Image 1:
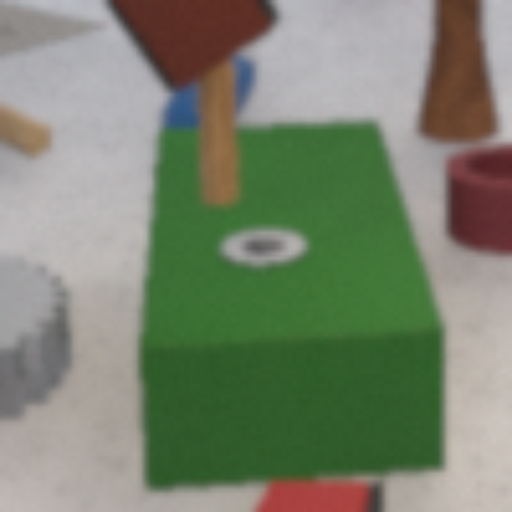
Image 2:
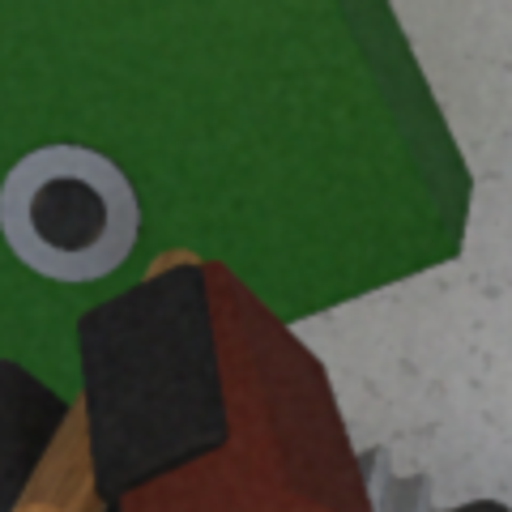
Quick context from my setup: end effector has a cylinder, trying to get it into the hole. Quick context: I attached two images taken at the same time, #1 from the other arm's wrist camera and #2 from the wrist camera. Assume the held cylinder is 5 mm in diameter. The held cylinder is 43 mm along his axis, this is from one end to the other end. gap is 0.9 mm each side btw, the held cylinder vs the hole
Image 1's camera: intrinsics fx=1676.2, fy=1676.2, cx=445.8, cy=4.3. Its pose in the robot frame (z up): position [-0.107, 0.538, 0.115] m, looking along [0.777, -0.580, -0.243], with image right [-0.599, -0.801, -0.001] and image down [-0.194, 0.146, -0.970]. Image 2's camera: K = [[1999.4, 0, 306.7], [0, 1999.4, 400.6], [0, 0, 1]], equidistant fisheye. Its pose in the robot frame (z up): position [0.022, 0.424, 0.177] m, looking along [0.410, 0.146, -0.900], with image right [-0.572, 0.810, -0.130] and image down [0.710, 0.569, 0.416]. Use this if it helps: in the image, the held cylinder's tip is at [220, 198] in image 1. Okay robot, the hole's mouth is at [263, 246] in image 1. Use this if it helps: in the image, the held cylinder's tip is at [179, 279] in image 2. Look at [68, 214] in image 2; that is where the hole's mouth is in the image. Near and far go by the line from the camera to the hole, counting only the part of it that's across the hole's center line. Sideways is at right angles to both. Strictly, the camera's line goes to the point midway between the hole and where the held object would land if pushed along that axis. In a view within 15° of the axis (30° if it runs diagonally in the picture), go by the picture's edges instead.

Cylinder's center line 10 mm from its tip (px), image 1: [217, 129]
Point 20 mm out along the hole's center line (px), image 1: [260, 115]
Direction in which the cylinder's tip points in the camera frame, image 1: [0.00, 0.97, 0.24]
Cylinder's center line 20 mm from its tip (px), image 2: [126, 382]
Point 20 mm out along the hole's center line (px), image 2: [5, 301]
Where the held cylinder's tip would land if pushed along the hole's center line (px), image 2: [205, 230]
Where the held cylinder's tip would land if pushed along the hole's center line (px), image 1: [222, 276]
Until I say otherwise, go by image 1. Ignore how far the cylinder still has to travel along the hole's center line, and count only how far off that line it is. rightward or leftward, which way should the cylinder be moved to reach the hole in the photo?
rightward
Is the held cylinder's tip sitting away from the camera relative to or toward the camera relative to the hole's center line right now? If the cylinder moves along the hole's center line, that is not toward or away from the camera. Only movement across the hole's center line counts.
Toward
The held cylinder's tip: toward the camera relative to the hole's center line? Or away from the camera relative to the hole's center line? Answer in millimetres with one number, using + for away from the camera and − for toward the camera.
-10.3
